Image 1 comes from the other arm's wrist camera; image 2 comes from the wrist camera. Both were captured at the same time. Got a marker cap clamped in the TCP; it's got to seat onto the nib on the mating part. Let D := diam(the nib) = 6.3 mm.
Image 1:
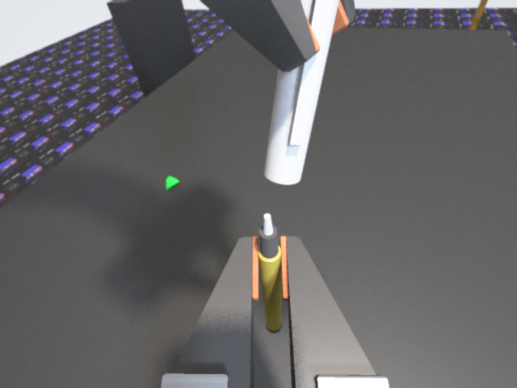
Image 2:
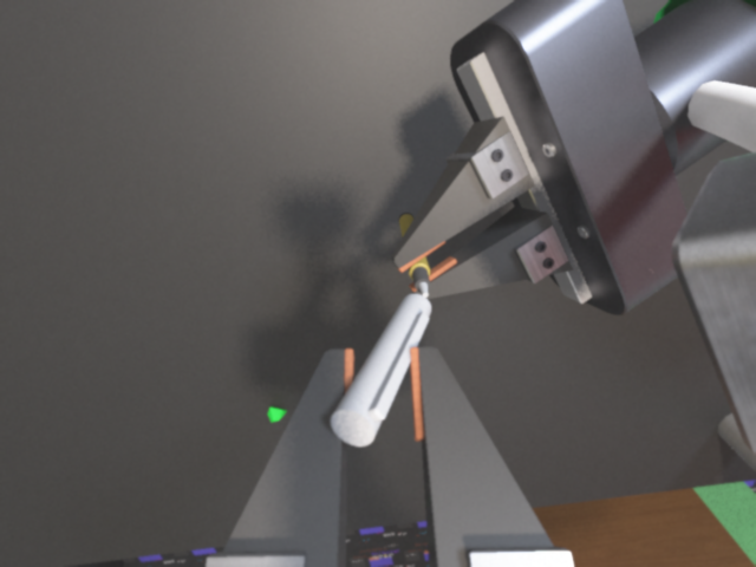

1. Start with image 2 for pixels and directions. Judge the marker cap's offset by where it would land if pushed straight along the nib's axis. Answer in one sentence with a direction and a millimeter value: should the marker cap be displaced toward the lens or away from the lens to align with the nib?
It should be displaced 3 mm away from the lens.
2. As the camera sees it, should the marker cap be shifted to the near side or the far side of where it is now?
the far side
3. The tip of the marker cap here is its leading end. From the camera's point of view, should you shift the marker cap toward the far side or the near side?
The far side
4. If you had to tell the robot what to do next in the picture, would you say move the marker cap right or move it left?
I'd say move it right.
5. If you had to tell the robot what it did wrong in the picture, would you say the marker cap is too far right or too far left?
I'd say it's too far left.
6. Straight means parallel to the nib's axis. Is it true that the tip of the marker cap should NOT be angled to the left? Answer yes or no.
no
